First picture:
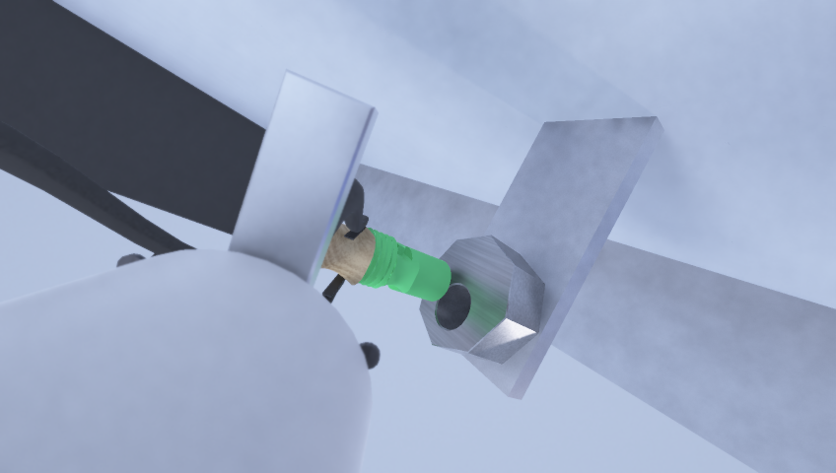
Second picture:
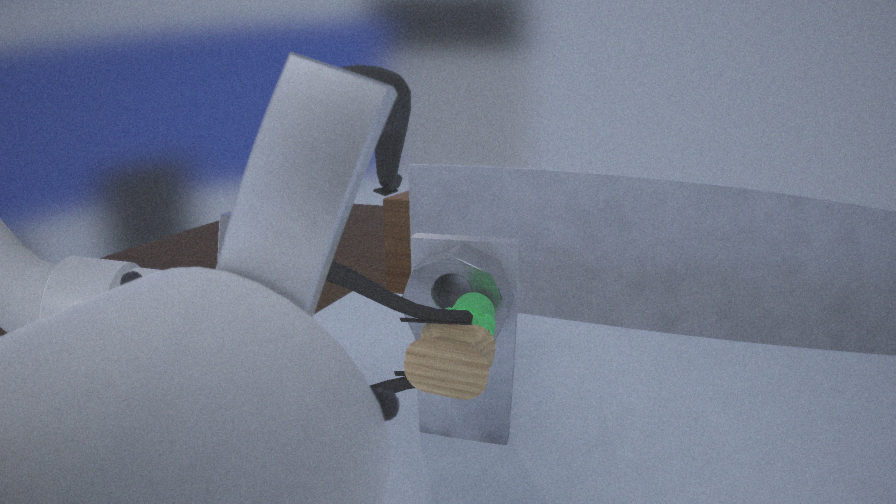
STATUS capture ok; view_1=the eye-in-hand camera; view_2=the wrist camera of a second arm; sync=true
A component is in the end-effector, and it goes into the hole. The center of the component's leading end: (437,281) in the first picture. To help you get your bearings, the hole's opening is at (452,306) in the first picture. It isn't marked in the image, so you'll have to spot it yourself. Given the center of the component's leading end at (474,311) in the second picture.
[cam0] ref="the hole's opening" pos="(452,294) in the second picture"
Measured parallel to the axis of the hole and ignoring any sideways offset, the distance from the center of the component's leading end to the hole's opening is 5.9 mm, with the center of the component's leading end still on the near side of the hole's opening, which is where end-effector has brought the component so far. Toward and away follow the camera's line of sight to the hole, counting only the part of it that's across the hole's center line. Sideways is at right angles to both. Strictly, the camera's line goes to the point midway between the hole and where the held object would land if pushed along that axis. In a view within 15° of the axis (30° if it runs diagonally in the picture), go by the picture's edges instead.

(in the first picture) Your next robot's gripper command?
Swing the component's back end 4.8° up in the image and 3.1° closer to the camera, pivoting on its leading end. Shift the component 10 mm down in the image and 15 mm closer to the camera. Then guide it straight in.
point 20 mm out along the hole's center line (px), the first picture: (428,295)
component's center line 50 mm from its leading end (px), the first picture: (369,257)
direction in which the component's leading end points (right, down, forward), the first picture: [0.79, 0.33, 0.51]
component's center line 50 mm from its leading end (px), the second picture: (459,341)
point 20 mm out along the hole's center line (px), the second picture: (444,306)
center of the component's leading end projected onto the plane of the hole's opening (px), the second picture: (476,308)
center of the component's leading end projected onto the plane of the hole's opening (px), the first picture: (443,284)

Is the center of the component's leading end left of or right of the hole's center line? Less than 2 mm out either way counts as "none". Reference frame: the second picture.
right
